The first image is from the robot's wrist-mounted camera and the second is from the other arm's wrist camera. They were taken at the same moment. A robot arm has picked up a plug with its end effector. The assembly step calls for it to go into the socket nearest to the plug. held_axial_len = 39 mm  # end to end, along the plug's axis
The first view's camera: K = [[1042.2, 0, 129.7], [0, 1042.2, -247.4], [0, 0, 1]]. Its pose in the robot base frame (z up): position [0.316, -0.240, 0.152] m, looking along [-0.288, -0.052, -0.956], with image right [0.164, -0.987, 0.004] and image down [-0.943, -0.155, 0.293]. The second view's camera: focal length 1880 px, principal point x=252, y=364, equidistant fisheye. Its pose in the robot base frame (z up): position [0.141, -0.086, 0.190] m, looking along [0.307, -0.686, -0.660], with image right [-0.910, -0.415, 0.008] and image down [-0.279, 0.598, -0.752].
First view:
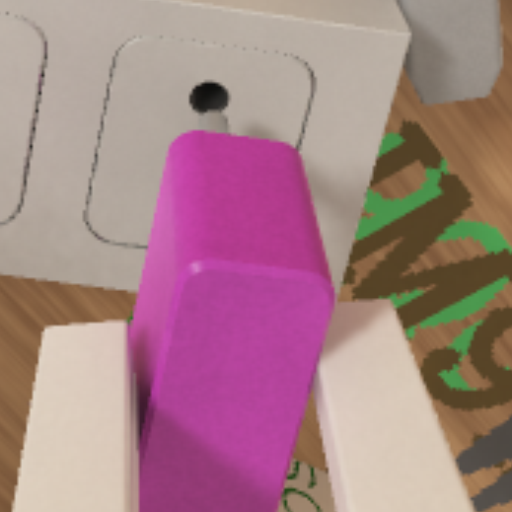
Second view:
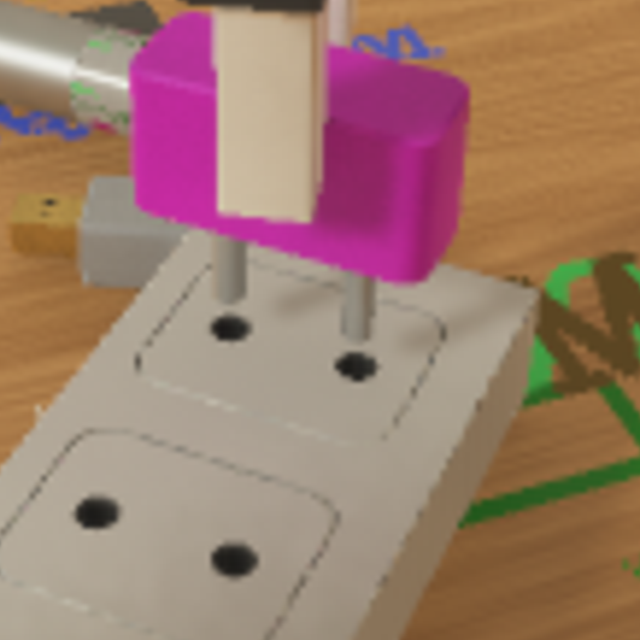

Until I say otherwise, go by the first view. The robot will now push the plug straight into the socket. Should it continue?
Yes. It's lined up and straight, so slide it straight in.
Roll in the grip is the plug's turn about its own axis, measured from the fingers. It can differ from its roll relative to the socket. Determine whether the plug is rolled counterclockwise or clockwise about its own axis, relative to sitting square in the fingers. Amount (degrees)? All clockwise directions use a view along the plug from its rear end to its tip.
15 degrees clockwise
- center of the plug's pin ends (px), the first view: x=200, y=176
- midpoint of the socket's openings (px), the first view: x=197, y=152
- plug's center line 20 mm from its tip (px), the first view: x=211, y=284
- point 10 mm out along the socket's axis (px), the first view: x=202, y=199
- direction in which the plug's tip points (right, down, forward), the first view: [0.00, -0.29, 0.96]
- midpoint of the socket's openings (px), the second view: x=292, y=347
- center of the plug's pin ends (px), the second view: x=292, y=316
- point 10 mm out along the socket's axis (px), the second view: x=294, y=291
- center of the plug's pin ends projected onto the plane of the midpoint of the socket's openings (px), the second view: x=291, y=346
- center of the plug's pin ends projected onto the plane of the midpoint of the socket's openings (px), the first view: x=197, y=151
